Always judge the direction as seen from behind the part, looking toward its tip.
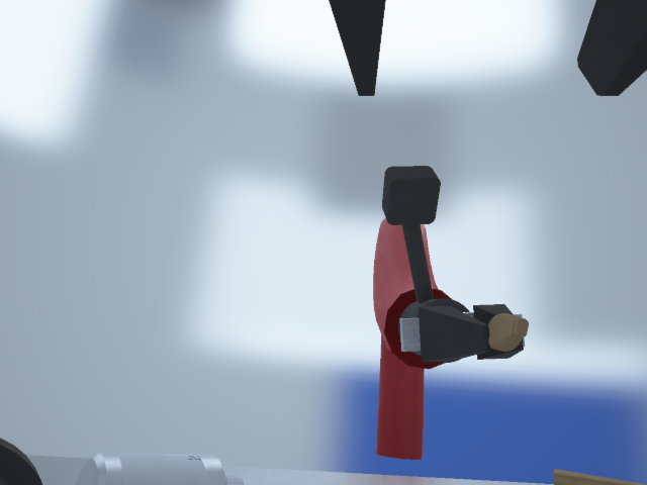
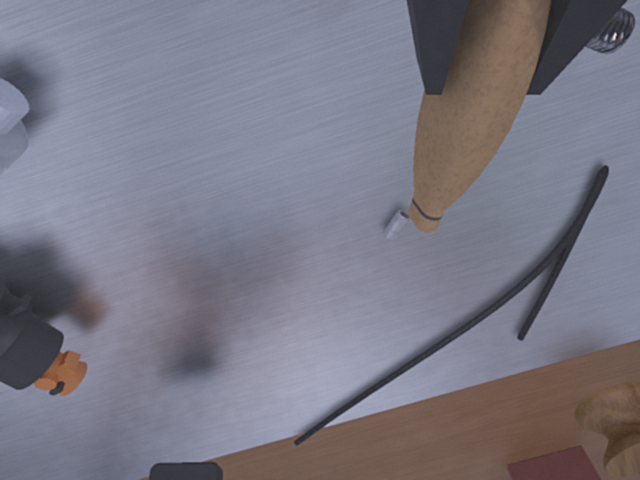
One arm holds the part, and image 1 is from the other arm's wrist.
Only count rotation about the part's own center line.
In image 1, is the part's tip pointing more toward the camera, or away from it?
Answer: toward

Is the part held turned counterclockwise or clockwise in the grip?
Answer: counterclockwise
